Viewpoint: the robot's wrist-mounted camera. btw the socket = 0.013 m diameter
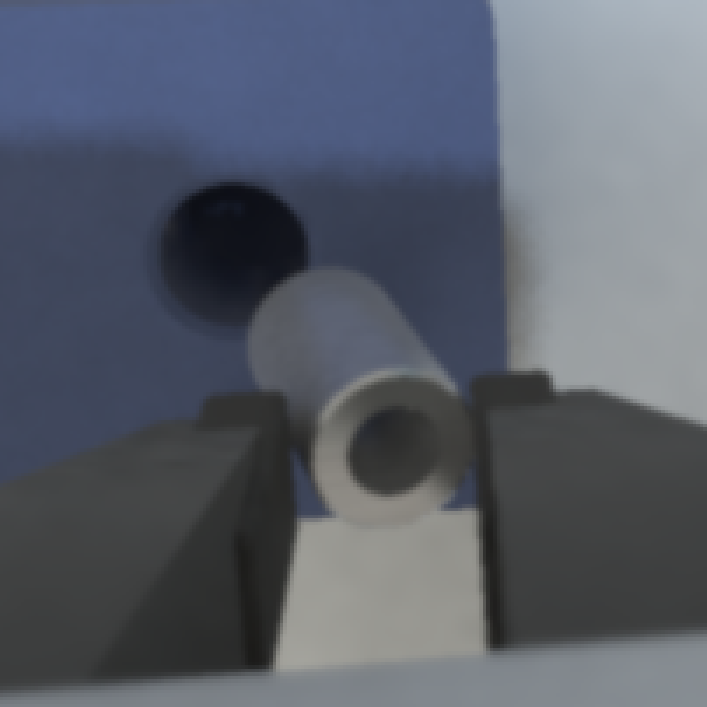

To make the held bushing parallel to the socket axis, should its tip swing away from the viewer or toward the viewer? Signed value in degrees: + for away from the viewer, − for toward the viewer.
1

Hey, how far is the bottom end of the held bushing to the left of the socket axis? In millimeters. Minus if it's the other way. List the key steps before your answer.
Tip at (324, 339), socket at (233, 257)
Gap along the axis ≈ 7.8 mm
Pushed straight in, it lands at (328, 313)
Its miss has a component of 107.4 px to the right
Scale that way ≈ 11.6 px/mm
Offset = 107.4 / 11.6 = 9.3 mm
Answer: -9.3

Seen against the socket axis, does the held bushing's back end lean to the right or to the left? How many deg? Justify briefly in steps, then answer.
Tip at (324, 339)
20 mm back along its center line: (385, 436)
If it were straight, that would be at (309, 418)
The difference has a component of 78.7 px to the right
At about 13.54 px/mm, that's 78.7 / 13.54 = 5.8 mm
Its back end leans asin(5.8 / 20) = 17° that way, so its tip points to the left
Answer: 17° right

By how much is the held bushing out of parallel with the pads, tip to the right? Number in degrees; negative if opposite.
-16

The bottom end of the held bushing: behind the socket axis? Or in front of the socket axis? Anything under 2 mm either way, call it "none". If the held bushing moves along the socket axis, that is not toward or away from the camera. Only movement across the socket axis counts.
behind

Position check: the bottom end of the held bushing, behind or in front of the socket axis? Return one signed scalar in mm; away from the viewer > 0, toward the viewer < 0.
2.7

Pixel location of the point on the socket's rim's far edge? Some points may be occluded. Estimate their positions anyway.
(213, 327)

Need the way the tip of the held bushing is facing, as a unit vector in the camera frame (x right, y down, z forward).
[-0.37, -0.27, 0.89]

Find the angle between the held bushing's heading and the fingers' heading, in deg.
17

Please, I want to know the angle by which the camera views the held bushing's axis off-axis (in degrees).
25
